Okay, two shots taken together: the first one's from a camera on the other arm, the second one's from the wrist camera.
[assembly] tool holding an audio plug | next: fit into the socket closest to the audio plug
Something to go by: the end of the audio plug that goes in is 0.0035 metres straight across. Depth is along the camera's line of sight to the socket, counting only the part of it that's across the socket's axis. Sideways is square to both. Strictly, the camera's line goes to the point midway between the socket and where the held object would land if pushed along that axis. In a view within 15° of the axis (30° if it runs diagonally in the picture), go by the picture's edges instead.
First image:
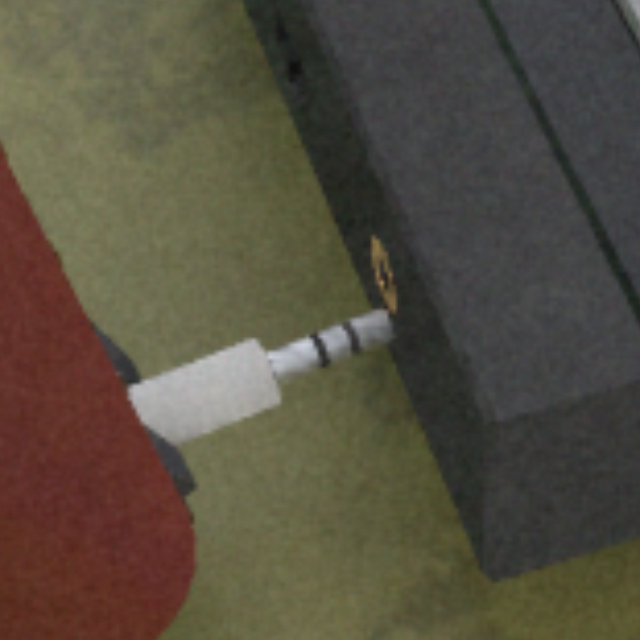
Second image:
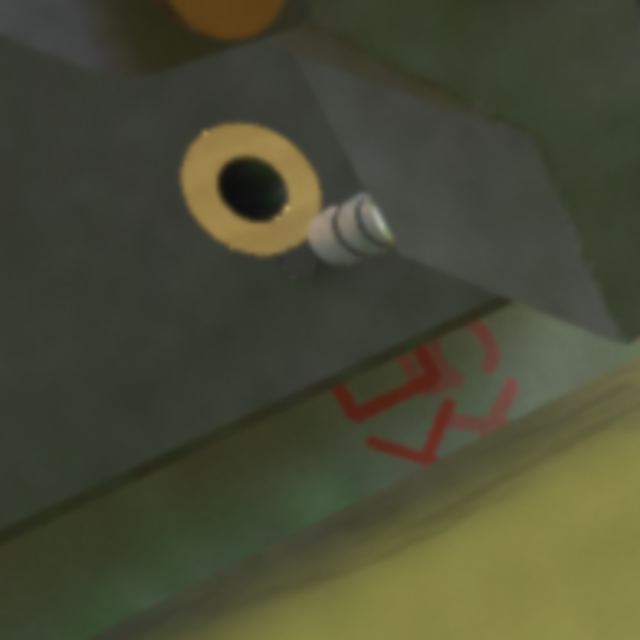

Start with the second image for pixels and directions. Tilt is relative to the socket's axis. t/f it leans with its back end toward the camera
false
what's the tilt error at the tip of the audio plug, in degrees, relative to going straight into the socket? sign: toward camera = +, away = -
+7°
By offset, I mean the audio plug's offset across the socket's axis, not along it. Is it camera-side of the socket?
No.
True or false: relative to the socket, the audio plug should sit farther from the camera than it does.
False
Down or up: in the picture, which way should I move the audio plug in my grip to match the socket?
up
